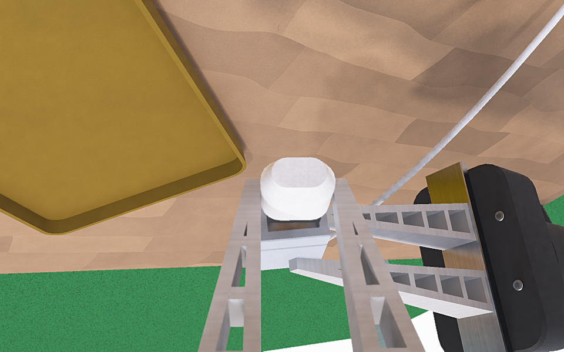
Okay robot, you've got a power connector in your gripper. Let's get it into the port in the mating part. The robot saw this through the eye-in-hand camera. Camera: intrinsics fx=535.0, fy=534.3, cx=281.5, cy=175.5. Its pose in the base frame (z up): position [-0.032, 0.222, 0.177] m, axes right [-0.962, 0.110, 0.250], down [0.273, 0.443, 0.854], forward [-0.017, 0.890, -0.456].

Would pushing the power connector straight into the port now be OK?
No. Turn the power connector 4.6 degrees counterclockwise, as seen from its rear end. Then guide it straight in.
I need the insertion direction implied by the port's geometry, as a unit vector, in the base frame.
[0.12, 0.99, -0.10]
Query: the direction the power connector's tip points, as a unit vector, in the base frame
[0.12, 0.99, -0.10]
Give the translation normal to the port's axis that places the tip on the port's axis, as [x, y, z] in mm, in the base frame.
[0.0, 0.0, 0.0]
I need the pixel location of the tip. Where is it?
(293, 210)
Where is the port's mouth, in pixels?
(292, 216)
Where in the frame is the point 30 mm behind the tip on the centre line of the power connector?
(299, 174)
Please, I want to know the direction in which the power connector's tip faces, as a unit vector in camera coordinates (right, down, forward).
[-0.03, 0.38, 0.92]
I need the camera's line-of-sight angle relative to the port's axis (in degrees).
18.2 degrees
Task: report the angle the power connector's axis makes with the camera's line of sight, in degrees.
18.9 degrees
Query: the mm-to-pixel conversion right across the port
3.1
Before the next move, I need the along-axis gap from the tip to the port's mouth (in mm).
6 mm
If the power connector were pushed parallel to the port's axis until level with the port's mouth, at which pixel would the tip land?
(292, 216)
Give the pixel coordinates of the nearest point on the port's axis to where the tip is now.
(293, 210)
